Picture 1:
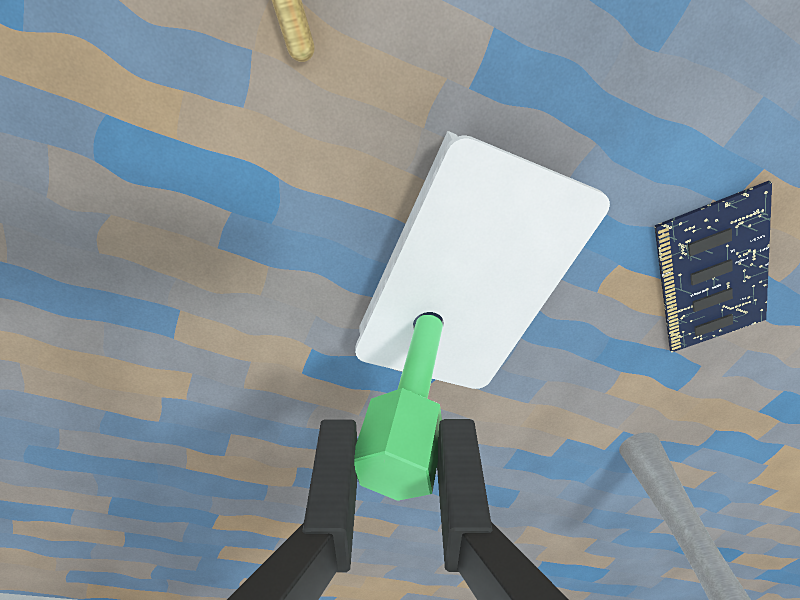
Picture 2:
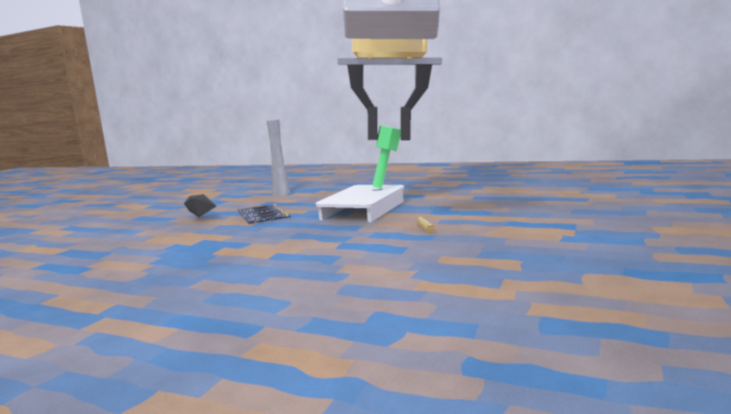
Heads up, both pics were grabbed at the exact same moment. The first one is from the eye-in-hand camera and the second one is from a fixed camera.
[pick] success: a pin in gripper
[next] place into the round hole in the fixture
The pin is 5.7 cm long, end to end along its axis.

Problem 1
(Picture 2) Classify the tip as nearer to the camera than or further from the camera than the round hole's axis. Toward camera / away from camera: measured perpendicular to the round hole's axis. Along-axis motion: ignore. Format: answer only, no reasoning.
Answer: nearer
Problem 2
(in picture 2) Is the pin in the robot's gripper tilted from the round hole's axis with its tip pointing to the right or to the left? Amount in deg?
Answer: left, 17°
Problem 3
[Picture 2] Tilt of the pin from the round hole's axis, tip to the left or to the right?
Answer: left
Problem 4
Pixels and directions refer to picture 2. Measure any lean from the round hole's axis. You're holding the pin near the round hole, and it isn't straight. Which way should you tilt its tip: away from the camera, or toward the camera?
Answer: away
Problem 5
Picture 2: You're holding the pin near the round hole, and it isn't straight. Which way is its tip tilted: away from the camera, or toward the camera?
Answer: toward
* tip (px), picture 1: (429, 324)
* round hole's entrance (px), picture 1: (428, 324)
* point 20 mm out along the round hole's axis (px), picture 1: (436, 364)
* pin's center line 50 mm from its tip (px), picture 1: (397, 453)
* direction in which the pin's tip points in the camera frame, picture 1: [0.21, -0.63, 0.75]
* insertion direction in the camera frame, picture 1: [-0.08, -0.58, 0.81]
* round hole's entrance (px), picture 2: (377, 189)
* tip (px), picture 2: (377, 187)
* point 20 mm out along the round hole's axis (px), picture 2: (375, 168)
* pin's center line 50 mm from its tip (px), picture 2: (389, 134)
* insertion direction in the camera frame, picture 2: [0.08, 0.97, 0.22]
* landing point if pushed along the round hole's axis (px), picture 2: (377, 190)
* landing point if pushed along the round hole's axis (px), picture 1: (428, 320)
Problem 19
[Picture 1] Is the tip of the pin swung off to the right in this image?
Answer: Yes.
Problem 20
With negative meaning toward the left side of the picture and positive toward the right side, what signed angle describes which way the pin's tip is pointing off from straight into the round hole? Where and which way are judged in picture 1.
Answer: +17°
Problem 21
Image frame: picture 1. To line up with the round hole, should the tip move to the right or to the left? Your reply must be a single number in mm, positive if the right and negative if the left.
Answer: -0.3
